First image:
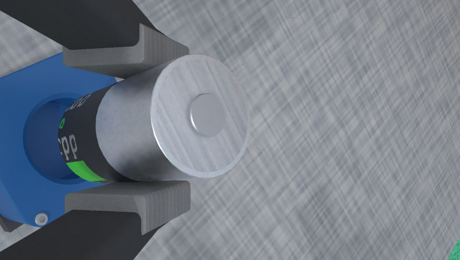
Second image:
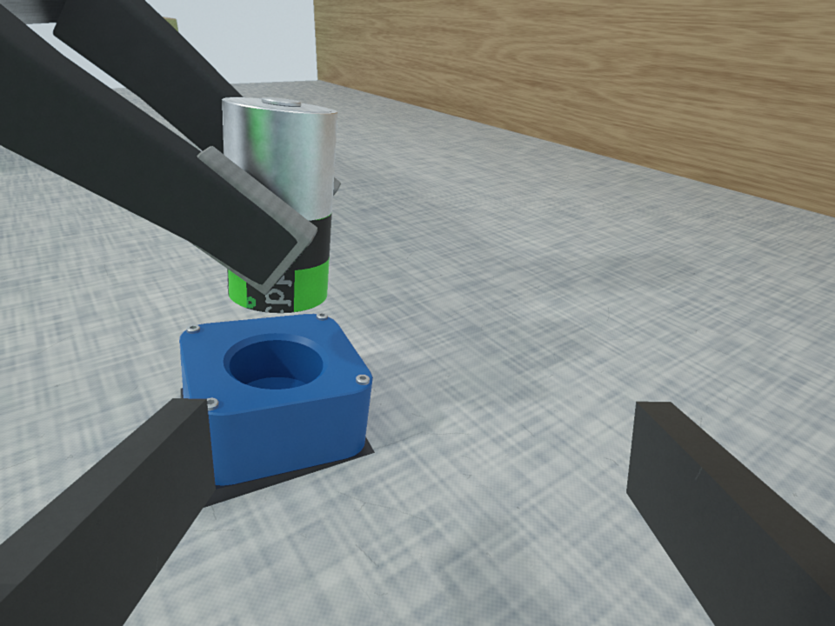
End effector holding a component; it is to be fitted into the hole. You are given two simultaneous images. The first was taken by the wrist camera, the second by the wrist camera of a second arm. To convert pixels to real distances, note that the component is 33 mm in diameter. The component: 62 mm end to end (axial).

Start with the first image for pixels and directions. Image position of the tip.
[102, 137]
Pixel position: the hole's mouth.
[71, 138]
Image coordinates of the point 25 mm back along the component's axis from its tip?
[137, 130]
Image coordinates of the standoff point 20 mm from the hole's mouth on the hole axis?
[92, 135]
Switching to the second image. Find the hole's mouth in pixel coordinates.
[277, 358]
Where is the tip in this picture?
[278, 293]
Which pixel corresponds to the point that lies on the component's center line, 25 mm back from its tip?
[279, 222]
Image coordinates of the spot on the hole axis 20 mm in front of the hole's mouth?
[278, 311]
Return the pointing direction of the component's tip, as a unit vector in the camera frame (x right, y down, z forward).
[-0.12, 0.90, 0.41]
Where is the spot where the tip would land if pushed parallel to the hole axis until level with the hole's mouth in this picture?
[277, 360]
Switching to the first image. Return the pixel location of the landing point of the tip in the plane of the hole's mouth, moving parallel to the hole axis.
[71, 141]
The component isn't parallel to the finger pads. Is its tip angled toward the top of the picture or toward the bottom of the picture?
down
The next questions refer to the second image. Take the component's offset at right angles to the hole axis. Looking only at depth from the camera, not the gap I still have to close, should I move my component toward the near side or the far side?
Toward the far side.
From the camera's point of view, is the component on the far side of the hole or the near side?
The near side
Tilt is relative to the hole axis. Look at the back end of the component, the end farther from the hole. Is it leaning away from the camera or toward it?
Away
